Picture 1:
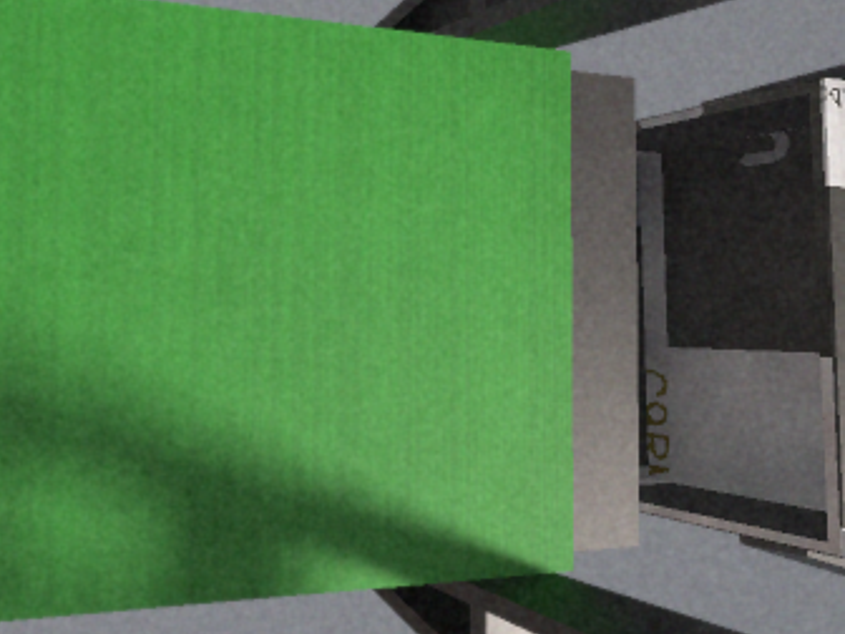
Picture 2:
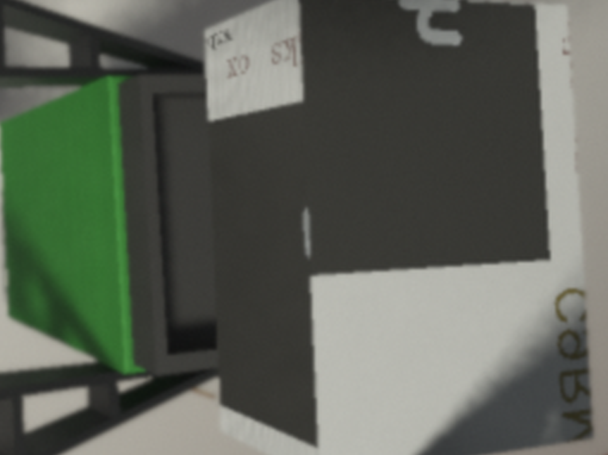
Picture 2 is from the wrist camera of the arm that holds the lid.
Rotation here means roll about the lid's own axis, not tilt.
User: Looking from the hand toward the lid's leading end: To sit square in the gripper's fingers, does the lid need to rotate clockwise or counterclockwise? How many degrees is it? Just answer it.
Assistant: Clockwise, 3°
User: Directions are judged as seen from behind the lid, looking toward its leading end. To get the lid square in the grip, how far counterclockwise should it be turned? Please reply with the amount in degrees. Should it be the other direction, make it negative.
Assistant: -3
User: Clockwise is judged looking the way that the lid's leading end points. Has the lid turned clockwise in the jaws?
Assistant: No
